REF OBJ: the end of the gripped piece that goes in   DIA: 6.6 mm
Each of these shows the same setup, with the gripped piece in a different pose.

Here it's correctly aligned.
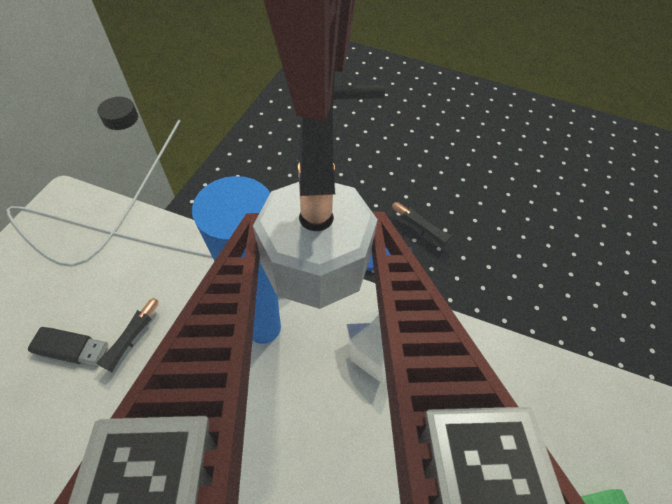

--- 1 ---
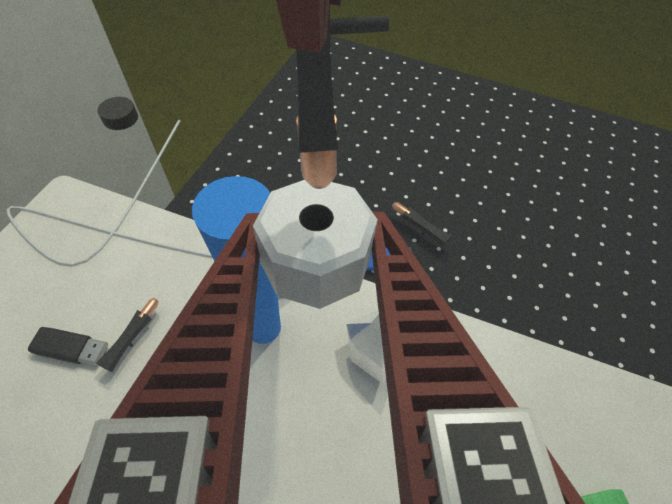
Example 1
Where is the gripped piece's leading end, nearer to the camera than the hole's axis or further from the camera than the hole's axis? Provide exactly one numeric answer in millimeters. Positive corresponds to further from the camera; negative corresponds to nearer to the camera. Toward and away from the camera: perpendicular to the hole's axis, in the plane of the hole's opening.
+1
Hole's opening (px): (316, 217)
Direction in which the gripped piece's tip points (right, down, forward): [0.01, 0.55, 0.84]

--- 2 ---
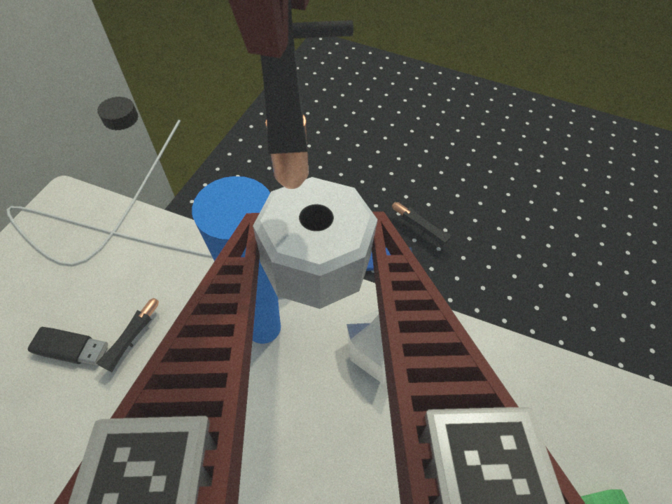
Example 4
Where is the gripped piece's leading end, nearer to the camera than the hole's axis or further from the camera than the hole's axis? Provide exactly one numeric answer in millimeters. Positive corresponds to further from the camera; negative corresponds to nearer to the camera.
+2
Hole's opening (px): (316, 217)
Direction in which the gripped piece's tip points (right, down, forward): [-0.01, 0.53, 0.85]

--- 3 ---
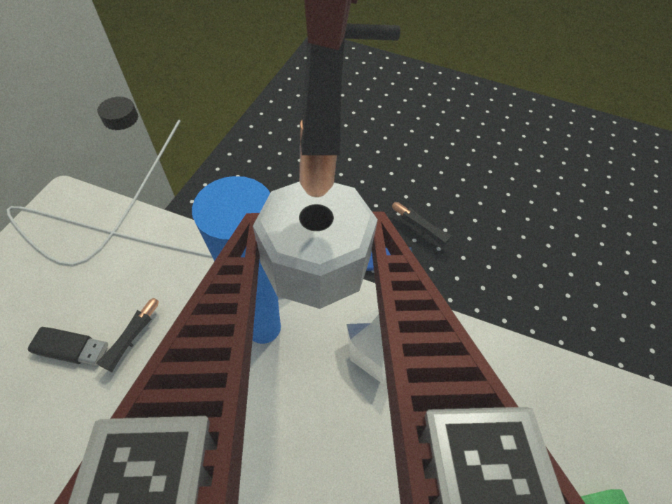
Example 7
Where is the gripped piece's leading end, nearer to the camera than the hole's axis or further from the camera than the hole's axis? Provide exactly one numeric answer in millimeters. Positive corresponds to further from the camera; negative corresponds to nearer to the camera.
0
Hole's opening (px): (316, 217)
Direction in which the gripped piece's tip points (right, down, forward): [-0.08, 0.63, 0.77]

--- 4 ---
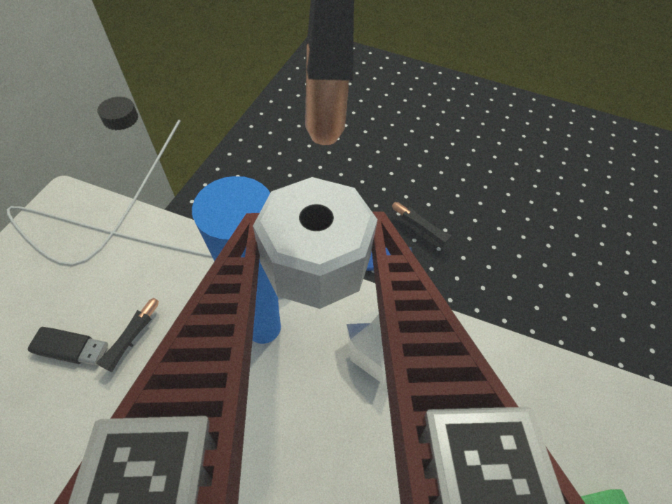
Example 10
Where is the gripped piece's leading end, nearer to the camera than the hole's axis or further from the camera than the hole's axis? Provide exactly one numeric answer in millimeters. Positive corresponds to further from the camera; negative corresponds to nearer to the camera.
0
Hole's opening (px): (316, 217)
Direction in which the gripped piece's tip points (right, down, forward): [-0.06, 0.72, 0.69]

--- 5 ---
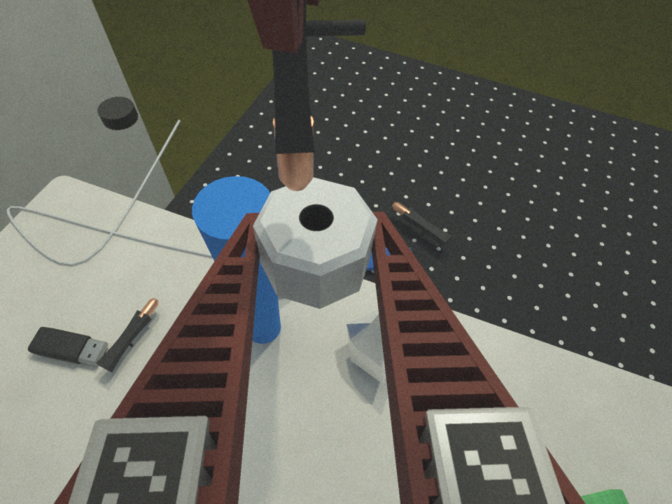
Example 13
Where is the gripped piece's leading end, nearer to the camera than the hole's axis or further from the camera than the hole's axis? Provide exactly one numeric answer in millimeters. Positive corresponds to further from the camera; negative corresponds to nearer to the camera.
+1
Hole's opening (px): (316, 217)
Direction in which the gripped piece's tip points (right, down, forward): [-0.03, 0.56, 0.83]

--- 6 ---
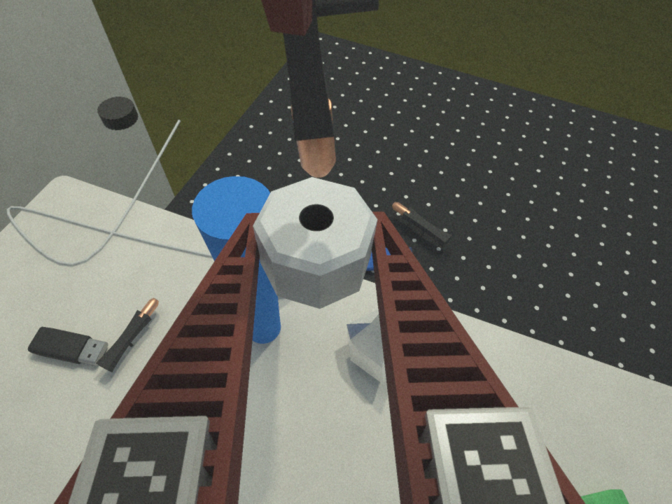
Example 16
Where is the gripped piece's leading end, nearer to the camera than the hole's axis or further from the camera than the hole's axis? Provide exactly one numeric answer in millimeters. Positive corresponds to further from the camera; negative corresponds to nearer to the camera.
+2
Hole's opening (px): (316, 217)
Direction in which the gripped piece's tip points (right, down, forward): [0.06, 0.53, 0.85]

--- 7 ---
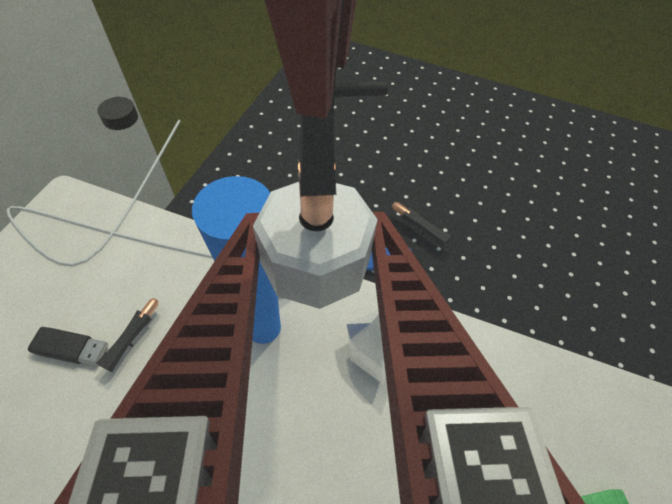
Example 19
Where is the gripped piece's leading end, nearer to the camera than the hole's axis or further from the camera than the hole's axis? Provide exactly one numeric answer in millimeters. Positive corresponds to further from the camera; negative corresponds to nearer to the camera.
-2
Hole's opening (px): (316, 217)
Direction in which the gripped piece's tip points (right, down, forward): [-0.03, 0.56, 0.83]
